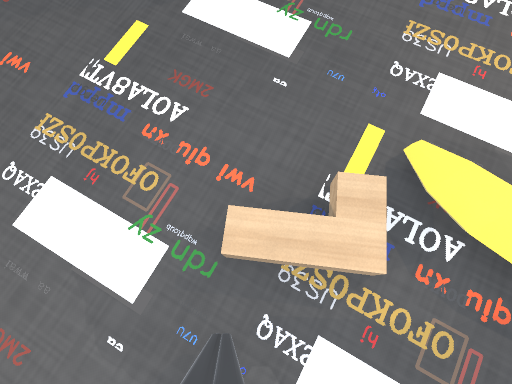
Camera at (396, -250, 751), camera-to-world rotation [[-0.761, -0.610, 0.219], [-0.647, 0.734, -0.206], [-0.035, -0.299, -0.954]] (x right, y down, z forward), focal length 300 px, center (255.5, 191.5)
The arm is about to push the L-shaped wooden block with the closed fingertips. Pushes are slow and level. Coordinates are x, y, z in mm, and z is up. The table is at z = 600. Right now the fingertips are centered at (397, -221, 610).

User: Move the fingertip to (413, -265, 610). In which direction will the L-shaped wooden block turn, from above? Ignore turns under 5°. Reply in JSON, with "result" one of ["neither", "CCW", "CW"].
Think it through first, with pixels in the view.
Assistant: The push goes from (221, 338) to (258, 236).
In the view, it goes mostly up.
The center of mass is at (314, 231).
The push's line passes left of the center of mass.
Pushing up, left of the center of mass, turns it clockwise.
Answer: {"result": "CW"}
